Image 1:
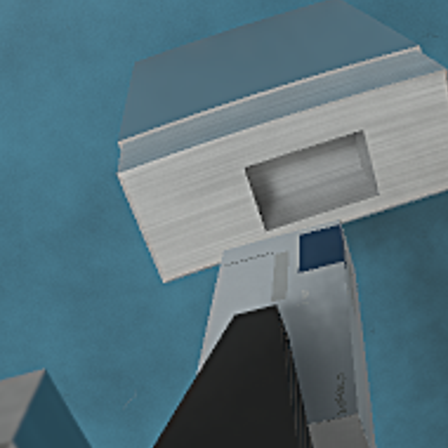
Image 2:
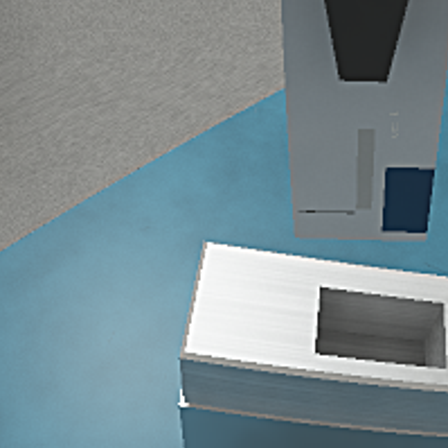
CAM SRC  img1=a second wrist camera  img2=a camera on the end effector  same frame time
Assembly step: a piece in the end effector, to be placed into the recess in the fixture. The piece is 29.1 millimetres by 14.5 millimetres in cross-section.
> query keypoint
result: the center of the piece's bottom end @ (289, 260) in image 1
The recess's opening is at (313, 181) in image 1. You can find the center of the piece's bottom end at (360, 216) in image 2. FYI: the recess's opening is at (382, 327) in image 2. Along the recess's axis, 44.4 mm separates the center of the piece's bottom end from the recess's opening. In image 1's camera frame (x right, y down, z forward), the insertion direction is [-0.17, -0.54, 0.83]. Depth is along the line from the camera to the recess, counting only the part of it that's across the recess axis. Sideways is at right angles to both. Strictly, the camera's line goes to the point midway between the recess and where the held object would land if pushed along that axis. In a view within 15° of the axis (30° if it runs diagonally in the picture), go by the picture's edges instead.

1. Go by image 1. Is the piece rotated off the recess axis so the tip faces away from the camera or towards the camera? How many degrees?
4 degrees away

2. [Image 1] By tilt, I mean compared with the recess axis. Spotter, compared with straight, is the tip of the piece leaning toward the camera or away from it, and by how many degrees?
Away from the camera, 4°
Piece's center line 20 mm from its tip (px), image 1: (287, 302)
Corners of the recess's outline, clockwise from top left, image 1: (243, 167), (363, 129), (379, 194), (265, 231)
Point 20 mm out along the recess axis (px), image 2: (398, 288)
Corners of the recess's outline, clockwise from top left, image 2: (320, 286), (444, 302), (446, 369), (314, 353)
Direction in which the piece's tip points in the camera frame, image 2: [-0.06, 0.72, 0.69]
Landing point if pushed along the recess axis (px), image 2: (332, 317)
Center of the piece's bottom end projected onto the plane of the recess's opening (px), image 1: (266, 192)

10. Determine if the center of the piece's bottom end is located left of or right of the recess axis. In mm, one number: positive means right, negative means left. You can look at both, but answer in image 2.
-14.2

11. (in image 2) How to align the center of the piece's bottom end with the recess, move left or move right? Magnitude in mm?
14.2 mm right
